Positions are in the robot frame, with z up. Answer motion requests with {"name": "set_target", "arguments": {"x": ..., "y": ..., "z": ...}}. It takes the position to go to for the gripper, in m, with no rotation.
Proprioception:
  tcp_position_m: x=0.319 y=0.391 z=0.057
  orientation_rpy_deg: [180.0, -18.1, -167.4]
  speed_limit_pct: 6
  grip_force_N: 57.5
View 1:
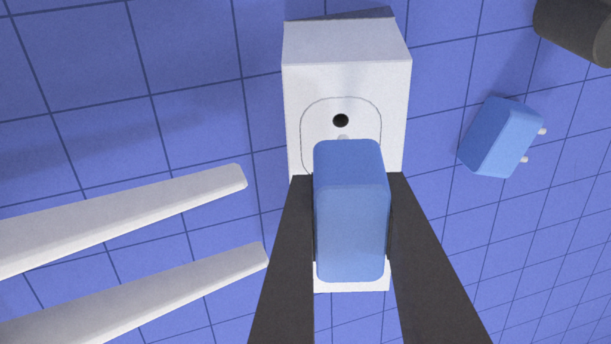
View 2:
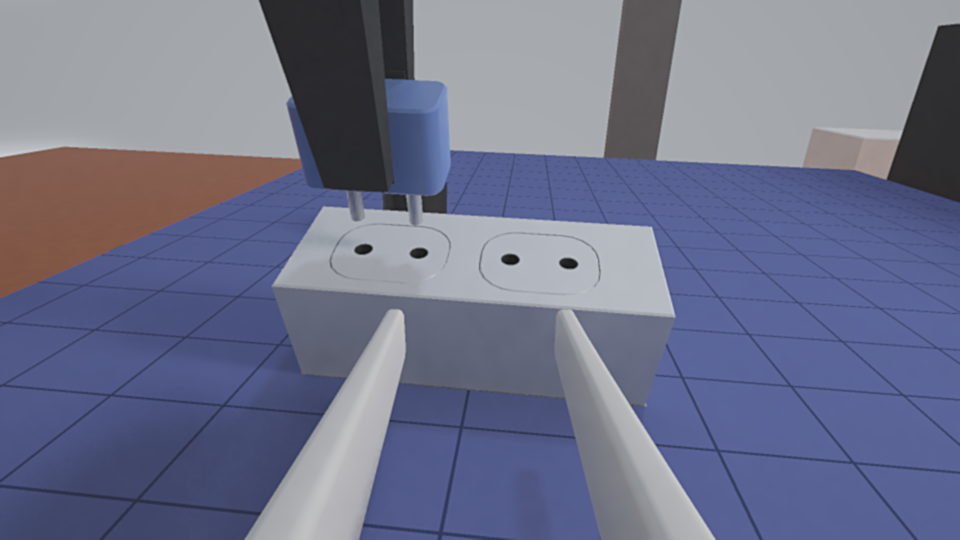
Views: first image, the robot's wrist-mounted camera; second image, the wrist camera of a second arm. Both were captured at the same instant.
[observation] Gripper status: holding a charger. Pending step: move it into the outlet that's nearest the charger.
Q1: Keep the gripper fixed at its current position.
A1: {"name": "set_target", "arguments": {"x": 0.319, "y": 0.391, "z": 0.057}}
